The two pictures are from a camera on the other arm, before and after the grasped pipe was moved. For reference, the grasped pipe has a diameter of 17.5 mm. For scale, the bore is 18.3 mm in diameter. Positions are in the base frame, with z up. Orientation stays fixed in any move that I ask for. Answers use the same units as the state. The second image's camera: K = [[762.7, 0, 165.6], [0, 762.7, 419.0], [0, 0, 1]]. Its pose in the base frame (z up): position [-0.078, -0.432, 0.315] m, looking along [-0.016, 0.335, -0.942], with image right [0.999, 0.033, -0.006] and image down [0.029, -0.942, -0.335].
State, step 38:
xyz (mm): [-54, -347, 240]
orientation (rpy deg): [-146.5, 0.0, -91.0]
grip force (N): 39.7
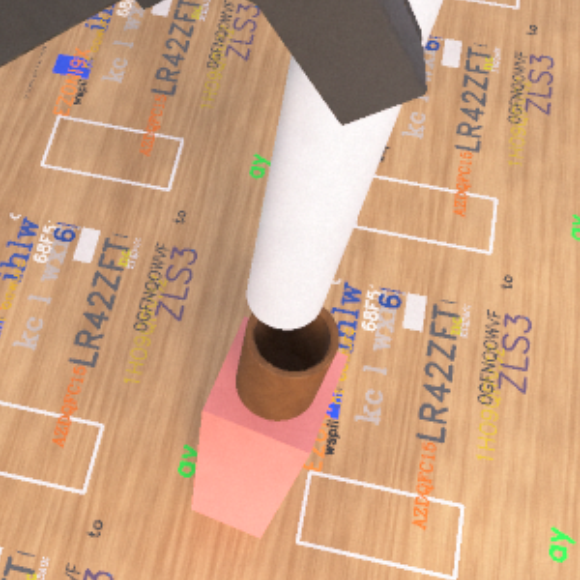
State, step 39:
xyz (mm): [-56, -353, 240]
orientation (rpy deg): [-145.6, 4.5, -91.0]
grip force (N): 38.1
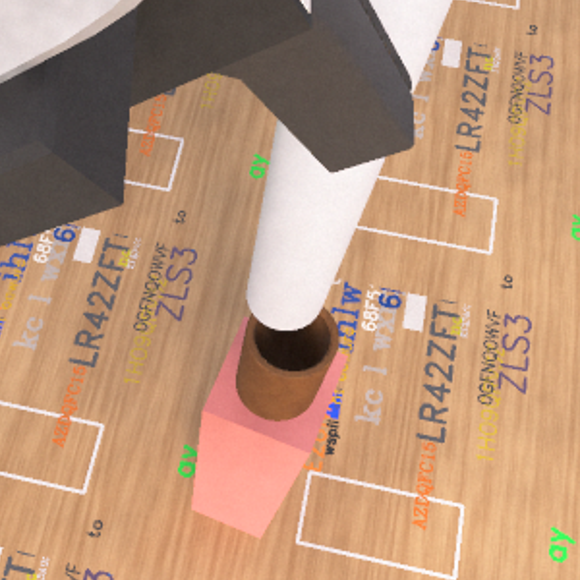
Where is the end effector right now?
[-56, -353, 240]
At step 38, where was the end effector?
[-54, -347, 240]
